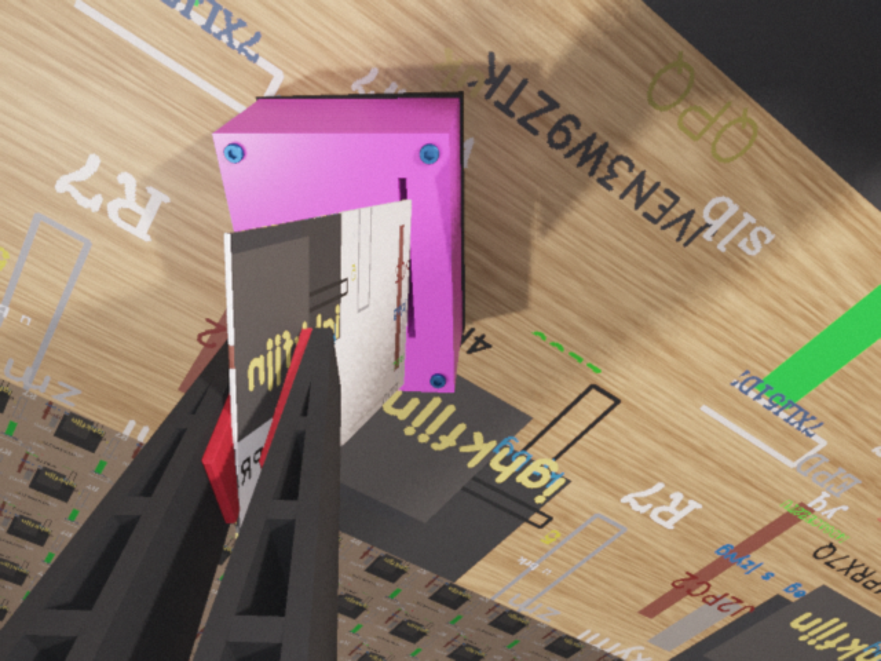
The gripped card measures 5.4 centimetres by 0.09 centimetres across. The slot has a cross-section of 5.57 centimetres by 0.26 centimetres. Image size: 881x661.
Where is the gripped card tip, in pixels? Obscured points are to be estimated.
[406, 295]

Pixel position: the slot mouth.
[407, 264]

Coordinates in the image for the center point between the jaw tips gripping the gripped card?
[291, 358]

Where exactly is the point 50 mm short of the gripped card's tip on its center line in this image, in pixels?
[330, 341]

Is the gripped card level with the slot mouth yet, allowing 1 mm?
No

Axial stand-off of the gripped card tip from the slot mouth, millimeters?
19.1 mm

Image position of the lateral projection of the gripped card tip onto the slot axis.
[397, 294]

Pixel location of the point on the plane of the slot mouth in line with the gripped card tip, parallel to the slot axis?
[415, 264]

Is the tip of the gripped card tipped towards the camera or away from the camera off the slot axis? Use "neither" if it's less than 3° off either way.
Away

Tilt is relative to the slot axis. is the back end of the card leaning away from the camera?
no

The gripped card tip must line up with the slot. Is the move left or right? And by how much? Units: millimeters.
Left, 2.4 mm

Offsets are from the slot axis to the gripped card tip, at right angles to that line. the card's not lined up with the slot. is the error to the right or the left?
to the right

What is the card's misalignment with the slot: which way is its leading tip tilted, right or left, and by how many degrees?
Right, 15 degrees

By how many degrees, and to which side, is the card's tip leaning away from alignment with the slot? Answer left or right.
15 degrees, right

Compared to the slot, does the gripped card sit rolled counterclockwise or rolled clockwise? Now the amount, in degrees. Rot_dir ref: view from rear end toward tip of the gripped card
Clockwise, 1°
